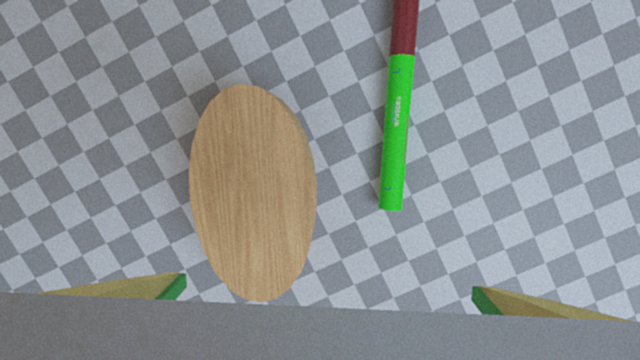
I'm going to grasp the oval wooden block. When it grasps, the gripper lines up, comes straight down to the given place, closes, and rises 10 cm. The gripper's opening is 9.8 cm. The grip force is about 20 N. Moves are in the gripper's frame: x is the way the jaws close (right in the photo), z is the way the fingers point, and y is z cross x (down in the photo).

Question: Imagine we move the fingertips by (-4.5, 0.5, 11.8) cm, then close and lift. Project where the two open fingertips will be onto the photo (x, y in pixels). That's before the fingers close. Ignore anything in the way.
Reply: (192, 206) and (335, 212)

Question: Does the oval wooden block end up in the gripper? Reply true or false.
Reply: true
